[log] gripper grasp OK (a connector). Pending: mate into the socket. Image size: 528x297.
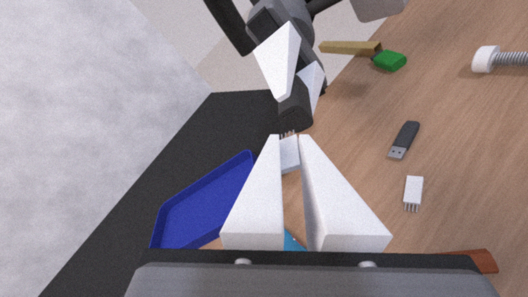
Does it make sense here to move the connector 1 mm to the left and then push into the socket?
Not yet. That move goes the wrong way. Tilt the connector's rear end 9 degrees further from the camera, pivoting on its tip. Turn it 12 degrees anticlockwise, as seen from its rear end. Shift the connector 1 mm to the right. Then guide it straight in.
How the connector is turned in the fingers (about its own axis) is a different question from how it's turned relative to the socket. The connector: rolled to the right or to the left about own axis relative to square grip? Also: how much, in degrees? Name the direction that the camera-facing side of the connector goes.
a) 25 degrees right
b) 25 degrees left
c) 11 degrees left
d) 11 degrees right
b
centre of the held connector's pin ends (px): [287, 132]
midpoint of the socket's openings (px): [288, 114]
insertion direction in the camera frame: [0.04, -0.76, 0.65]
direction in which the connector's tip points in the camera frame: [0.03, -0.65, 0.76]
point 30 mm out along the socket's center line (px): [290, 149]
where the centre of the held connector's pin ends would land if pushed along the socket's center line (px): [286, 114]
